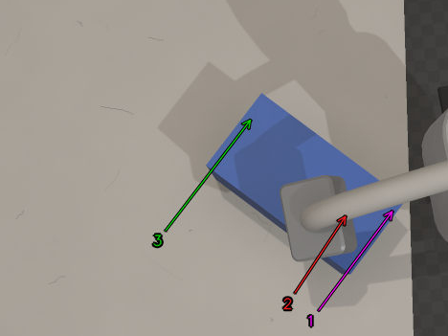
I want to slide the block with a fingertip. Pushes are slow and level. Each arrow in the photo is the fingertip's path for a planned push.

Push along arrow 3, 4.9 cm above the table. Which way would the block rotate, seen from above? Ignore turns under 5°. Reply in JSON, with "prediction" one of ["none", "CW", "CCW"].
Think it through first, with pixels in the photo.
The push goes from [165, 230] to [250, 120].
In the photo, it goes mostly up.
The center of mass is at [303, 188].
The push's line passes left of the center of mass.
Pushing up, left of the center of mass, turns it clockwise.
Answer: {"prediction": "CW"}
